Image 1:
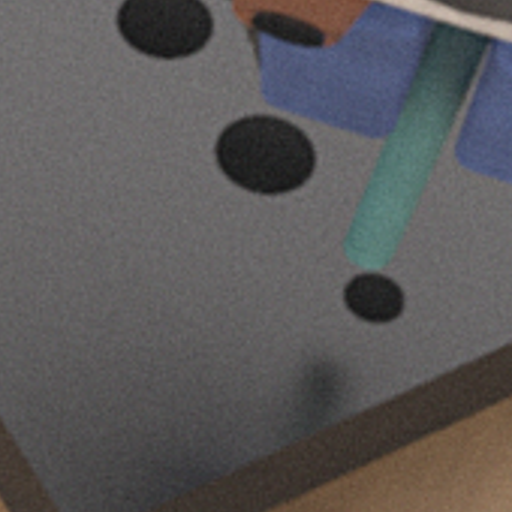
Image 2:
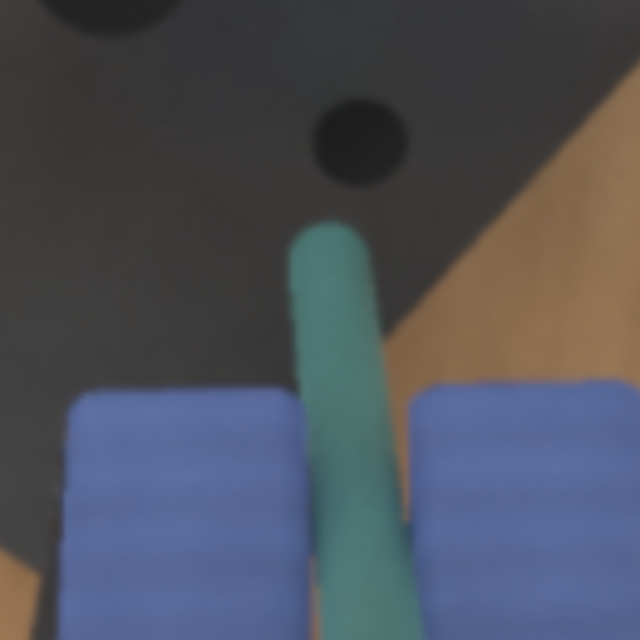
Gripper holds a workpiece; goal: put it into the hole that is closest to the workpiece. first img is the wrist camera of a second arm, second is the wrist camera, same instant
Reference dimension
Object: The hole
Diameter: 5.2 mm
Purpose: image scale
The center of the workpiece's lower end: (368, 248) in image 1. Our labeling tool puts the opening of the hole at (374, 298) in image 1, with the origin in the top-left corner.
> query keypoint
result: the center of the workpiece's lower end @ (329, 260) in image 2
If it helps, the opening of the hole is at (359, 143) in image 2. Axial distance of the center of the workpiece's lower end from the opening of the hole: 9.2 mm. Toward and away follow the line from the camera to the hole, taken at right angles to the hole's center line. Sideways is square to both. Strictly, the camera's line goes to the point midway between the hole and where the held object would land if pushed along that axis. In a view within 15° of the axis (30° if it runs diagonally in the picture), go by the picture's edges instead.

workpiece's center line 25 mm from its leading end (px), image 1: (457, 43)
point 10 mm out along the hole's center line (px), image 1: (400, 226)
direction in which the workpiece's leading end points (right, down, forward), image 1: [-0.06, 0.52, 0.85]
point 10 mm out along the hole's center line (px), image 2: (362, 223)
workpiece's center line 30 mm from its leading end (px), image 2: (366, 584)
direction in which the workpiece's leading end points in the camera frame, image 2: [-0.02, -0.49, 0.87]
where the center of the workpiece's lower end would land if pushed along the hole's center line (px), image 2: (328, 185)
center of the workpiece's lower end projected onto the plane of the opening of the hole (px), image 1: (346, 313)
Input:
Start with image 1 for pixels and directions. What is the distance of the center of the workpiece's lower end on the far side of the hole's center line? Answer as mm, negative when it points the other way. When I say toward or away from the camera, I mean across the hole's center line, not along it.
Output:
-2.4
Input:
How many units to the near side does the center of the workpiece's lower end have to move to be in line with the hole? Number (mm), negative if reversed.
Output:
-2.4
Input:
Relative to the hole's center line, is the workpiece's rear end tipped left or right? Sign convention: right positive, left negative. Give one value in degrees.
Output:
2.8
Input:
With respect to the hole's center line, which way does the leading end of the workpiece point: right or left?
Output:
left
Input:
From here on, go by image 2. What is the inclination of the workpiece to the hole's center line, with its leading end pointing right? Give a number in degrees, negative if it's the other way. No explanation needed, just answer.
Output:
-2.8
